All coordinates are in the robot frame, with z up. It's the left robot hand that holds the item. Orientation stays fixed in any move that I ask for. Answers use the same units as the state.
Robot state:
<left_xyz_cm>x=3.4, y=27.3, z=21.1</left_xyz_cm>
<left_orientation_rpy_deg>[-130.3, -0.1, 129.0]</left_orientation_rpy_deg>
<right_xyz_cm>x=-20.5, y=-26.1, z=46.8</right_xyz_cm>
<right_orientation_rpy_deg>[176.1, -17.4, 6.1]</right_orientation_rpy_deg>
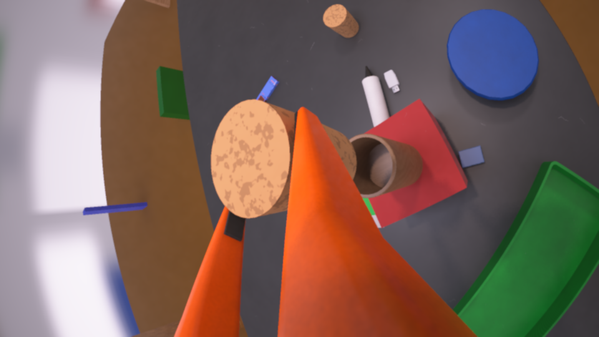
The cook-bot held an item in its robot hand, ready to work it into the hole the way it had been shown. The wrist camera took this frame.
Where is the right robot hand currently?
x=-20.5, y=-26.1, z=46.8
